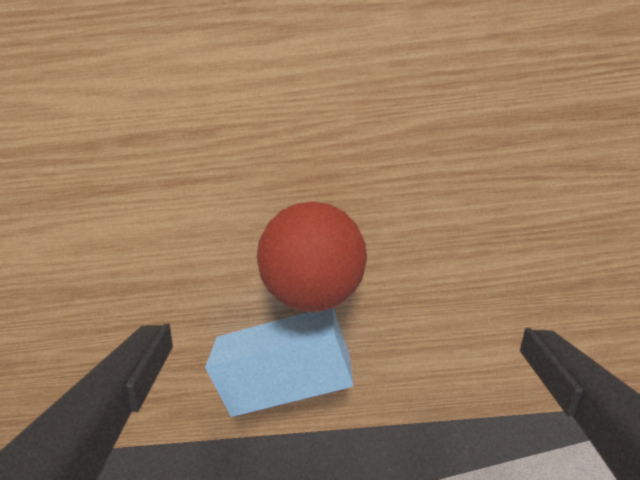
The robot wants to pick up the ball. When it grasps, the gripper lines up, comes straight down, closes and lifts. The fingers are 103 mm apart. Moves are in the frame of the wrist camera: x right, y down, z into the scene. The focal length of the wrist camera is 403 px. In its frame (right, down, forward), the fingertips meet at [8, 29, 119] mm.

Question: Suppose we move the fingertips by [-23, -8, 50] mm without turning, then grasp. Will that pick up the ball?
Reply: No
